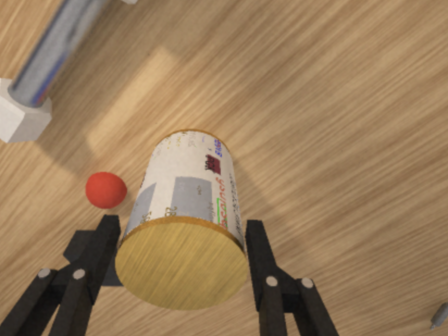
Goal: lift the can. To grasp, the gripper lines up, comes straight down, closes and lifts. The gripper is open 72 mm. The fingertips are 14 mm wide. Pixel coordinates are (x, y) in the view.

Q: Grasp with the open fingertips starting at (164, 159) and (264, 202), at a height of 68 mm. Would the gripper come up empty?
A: Yes.
